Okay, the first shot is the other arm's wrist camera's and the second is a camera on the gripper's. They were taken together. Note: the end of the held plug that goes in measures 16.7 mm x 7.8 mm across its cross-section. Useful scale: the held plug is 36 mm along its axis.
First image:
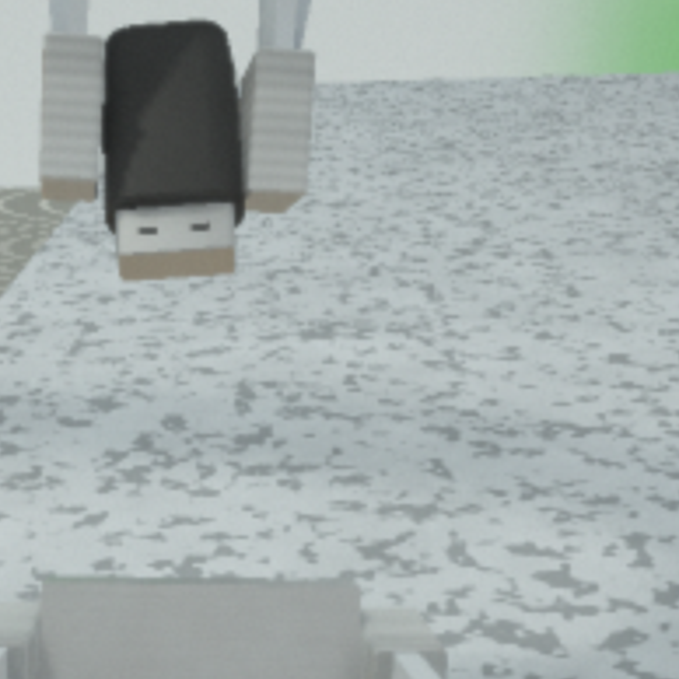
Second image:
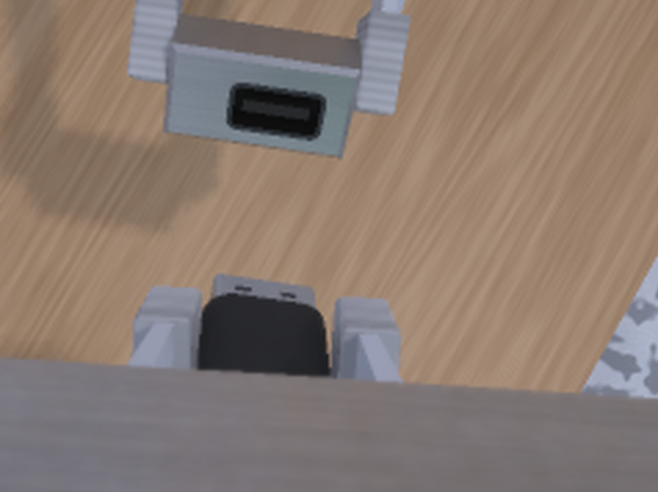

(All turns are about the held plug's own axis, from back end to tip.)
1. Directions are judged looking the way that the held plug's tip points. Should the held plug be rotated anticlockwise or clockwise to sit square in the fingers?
anticlockwise

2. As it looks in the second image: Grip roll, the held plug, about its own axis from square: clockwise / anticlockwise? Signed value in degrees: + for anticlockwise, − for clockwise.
-9

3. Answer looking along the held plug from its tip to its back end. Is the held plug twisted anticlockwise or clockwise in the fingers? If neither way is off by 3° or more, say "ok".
anticlockwise

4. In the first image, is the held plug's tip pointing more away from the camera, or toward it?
toward

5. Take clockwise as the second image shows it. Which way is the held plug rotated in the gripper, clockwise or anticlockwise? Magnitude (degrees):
9° clockwise
